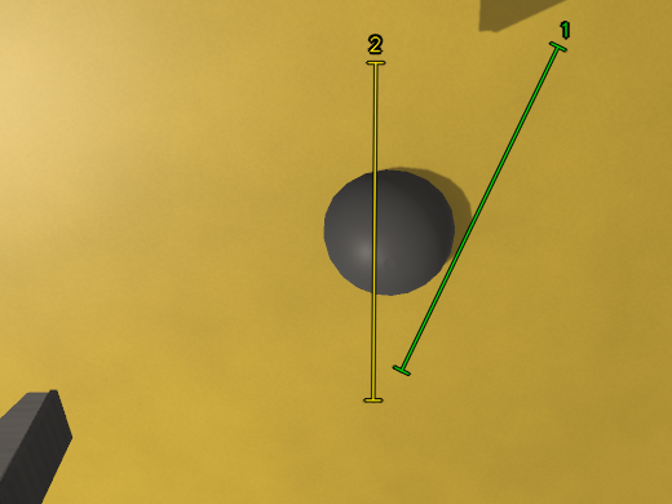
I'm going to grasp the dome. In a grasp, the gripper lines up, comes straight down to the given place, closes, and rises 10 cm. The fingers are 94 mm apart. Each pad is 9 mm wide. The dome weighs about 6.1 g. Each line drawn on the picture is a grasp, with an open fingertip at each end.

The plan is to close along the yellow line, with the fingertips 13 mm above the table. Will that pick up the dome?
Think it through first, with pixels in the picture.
Open fingertips: (373, 400) and (375, 62)
Way in: clear.
The fingers overlap it by 4 mm from their tips.
They meet a corner or a slope.
That's too steep for friction to hold.
Answer: No
